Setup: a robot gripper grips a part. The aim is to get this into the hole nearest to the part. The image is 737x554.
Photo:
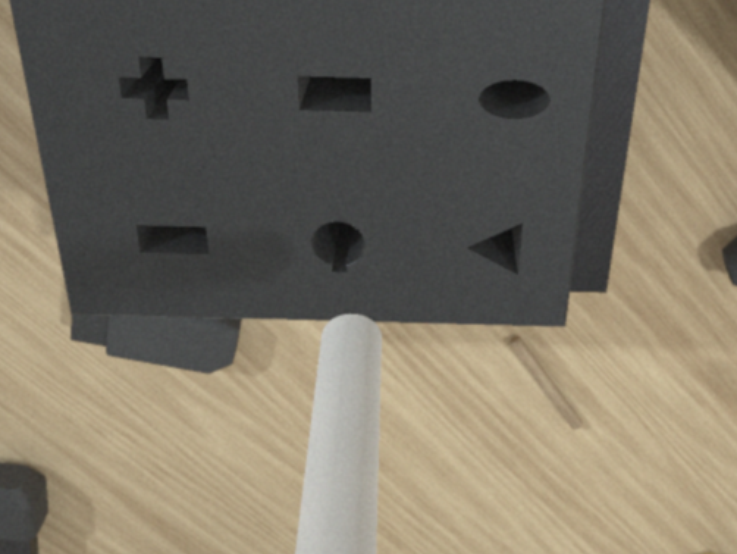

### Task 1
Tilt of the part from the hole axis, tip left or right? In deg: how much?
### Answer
left, 2°
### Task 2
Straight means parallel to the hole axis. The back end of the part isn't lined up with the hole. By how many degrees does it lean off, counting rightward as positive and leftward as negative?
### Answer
+2°
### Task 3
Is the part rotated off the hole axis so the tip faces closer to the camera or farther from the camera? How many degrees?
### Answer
0°
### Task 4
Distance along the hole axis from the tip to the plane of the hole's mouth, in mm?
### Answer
28 mm
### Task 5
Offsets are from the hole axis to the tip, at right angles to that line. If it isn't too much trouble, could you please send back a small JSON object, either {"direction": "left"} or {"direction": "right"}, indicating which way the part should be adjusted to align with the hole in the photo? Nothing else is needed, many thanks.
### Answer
{"direction": "left"}
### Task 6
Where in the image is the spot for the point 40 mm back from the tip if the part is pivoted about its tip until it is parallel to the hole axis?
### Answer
x=324, y=539
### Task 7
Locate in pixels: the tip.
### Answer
x=351, y=336
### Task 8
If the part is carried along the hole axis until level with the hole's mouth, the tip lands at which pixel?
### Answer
x=364, y=243
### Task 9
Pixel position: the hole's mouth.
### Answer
x=338, y=244
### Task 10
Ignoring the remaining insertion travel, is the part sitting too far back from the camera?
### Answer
No.
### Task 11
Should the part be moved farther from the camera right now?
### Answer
Yes
